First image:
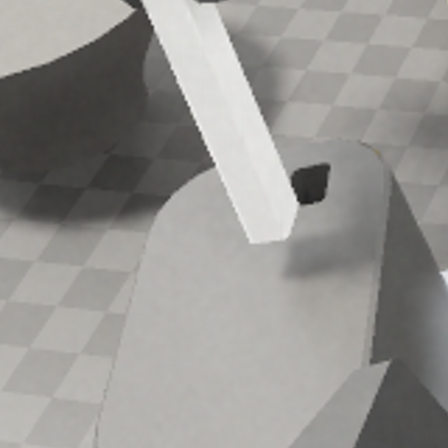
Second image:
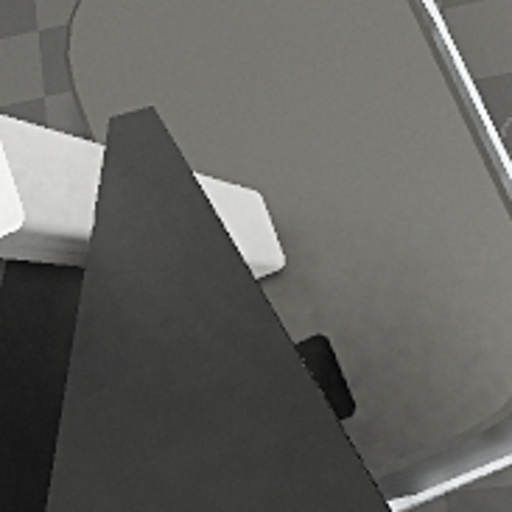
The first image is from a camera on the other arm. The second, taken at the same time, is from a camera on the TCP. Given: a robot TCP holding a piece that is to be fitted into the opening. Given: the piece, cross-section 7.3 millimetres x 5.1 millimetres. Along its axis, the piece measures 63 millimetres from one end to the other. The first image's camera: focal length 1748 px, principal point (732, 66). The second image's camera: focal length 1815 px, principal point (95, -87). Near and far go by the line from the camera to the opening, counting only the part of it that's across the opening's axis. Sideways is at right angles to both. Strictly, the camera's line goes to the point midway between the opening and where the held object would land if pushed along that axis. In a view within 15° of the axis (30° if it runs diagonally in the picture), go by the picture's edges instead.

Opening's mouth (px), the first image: (308, 184)
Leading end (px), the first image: (274, 222)
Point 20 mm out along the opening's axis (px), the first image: (249, 73)
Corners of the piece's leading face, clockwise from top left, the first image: (261, 206), (300, 201), (287, 238), (248, 244)
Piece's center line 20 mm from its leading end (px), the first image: (219, 95)
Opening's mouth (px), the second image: (313, 383)
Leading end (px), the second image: (246, 237)
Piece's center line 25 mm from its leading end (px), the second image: (163, 220)
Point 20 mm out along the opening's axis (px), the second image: (259, 363)
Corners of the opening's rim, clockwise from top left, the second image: (270, 354), (324, 330), (358, 412), (303, 436)
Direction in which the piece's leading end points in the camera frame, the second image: [0.33, 0.22, 0.92]
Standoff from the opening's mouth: 6.1 mm
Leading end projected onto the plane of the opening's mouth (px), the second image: (263, 247)
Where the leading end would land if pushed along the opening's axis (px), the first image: (292, 255)
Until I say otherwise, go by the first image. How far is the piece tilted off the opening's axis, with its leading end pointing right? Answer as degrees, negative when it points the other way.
-4.5
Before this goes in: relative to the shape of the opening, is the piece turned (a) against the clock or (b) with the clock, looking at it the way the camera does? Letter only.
b
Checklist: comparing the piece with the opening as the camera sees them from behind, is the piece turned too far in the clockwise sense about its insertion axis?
Yes
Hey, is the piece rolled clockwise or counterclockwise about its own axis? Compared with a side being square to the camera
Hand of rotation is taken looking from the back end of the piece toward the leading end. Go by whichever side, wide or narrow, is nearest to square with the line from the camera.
Clockwise
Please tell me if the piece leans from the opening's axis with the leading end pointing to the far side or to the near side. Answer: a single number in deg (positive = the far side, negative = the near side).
-3.5
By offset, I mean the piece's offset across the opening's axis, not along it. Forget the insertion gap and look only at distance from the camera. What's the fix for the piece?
Move it away from the camera.
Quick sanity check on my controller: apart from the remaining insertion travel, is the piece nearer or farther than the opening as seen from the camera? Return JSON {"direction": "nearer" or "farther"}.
{"direction": "nearer"}
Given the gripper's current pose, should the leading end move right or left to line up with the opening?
Right
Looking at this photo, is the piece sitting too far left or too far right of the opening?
It's sitting too far left.
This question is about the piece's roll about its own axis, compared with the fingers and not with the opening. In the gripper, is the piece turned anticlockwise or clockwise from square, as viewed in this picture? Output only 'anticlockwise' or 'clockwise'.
anticlockwise
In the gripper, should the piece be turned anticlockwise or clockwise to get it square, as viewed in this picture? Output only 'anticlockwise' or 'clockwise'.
clockwise
